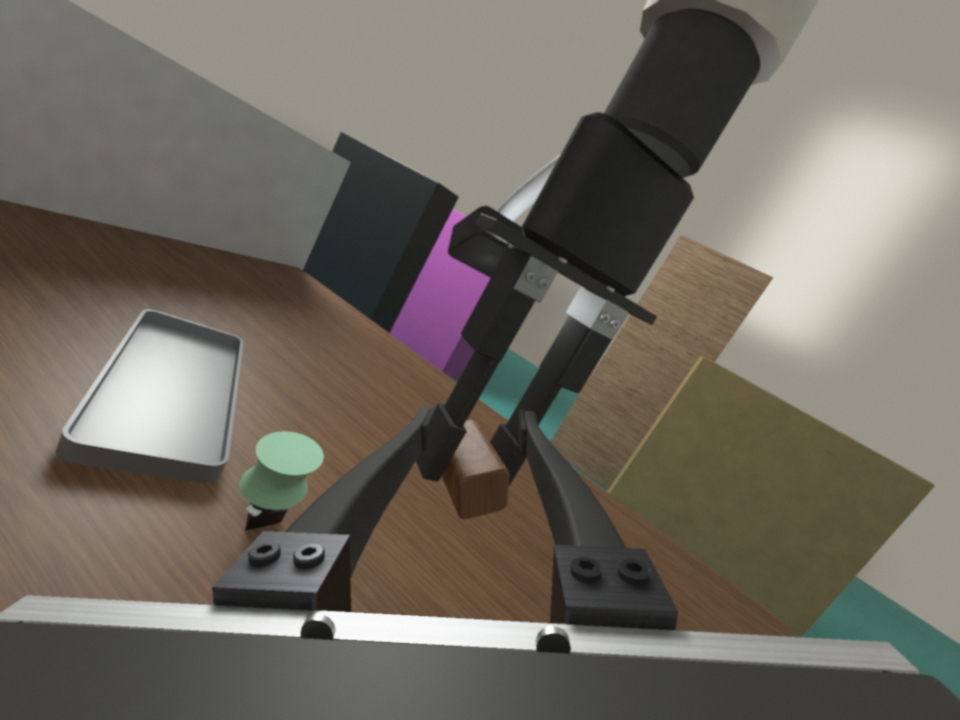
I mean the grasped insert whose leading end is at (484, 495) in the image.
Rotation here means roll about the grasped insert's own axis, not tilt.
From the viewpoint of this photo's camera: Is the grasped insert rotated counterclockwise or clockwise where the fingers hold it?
counterclockwise
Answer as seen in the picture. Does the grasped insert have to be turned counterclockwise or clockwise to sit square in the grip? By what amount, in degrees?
clockwise, 30 degrees
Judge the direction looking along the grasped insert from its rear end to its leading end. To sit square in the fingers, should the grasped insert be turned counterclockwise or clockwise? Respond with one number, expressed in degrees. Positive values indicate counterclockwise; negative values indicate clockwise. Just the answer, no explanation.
30
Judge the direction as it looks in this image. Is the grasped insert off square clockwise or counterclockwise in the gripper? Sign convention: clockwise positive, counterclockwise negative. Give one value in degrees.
-30
